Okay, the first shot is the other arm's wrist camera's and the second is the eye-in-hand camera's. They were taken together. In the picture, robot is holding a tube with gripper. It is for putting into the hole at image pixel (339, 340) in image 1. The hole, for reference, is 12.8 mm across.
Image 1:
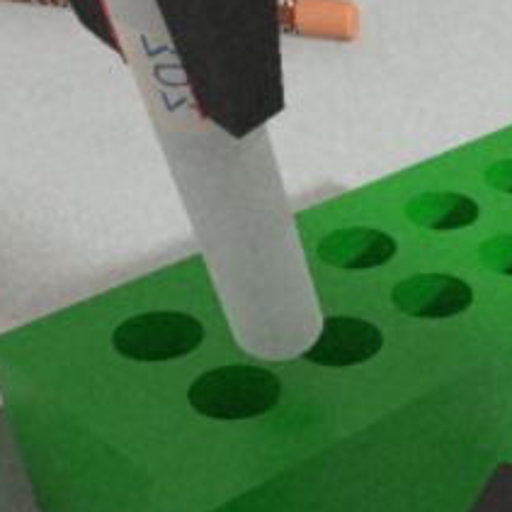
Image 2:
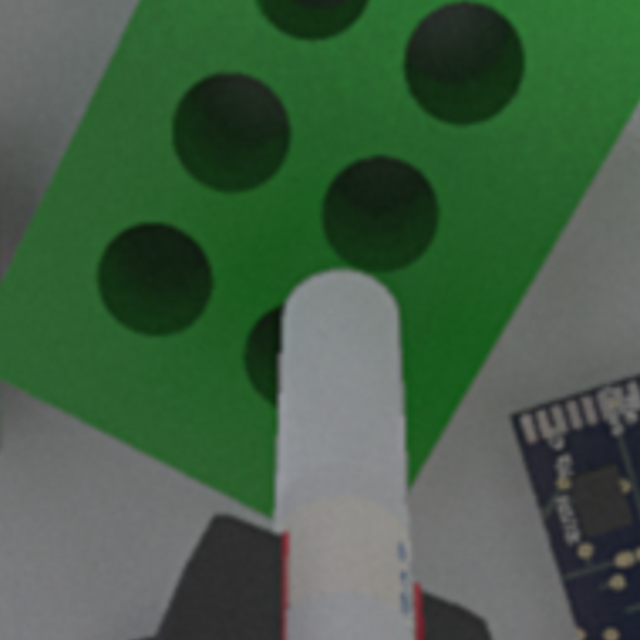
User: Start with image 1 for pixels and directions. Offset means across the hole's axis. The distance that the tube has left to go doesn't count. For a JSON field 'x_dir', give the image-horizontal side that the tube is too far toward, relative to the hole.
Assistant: left
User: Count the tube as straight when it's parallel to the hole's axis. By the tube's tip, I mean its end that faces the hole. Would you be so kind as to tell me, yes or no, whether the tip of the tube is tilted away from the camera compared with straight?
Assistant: Yes
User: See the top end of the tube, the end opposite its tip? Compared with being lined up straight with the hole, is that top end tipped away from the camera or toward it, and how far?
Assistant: Toward the camera, 14.8 degrees.
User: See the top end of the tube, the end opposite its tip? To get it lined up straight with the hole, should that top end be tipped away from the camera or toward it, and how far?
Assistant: Away from the camera, 14.8 degrees.
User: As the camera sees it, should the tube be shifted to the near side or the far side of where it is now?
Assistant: the far side
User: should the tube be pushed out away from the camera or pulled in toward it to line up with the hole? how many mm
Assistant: pushed out away from the camera, 6.4 mm
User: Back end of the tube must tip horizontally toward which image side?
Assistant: Right
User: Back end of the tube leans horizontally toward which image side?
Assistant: Left
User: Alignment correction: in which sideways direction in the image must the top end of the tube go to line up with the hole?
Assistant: Right
